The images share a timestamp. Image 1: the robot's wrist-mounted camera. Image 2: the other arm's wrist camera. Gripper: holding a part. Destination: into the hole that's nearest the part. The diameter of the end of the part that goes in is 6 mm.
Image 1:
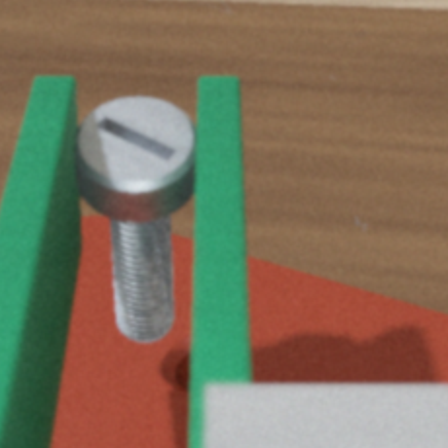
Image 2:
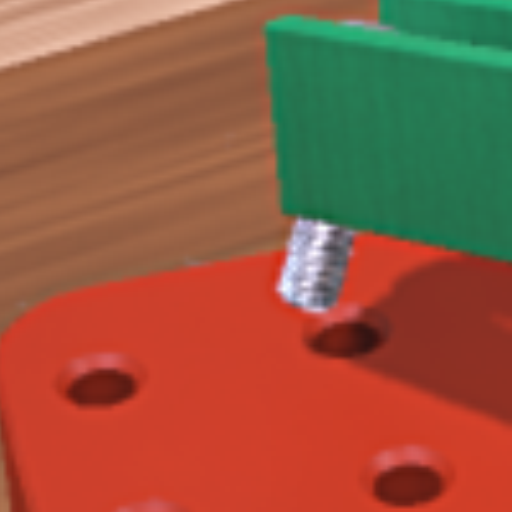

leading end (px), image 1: [145, 320]
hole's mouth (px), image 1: [203, 362]
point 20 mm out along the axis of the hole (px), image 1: [164, 218]
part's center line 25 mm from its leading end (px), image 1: [137, 160]
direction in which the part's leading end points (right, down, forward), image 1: [0.00, 0.69, 0.72]
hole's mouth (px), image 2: [346, 331]
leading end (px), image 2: [308, 294]
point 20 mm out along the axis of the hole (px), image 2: [334, 160]
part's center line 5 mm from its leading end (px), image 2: [319, 252]
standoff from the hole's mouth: 7.0 mm
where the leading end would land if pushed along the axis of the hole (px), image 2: [313, 353]
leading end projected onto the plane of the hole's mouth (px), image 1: [159, 368]

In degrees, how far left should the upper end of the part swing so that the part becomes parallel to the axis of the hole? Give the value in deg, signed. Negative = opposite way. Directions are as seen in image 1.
8

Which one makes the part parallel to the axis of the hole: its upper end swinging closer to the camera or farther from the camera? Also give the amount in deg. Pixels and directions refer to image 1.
farther, 13 degrees

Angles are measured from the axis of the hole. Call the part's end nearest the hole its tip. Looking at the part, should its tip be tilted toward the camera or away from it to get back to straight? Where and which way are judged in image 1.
toward

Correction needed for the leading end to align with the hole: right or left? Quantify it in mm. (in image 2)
right, 3.3 mm

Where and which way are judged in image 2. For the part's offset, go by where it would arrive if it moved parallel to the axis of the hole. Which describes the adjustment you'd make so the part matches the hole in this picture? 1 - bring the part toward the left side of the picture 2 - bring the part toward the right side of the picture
2
